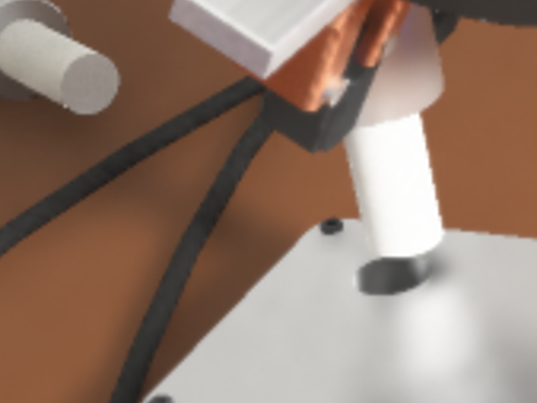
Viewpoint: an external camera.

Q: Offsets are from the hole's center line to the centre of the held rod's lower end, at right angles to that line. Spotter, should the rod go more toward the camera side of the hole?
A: Yes
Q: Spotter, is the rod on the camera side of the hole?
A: No
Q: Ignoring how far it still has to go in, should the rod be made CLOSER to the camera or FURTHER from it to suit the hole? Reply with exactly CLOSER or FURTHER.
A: CLOSER
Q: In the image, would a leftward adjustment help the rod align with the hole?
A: Yes
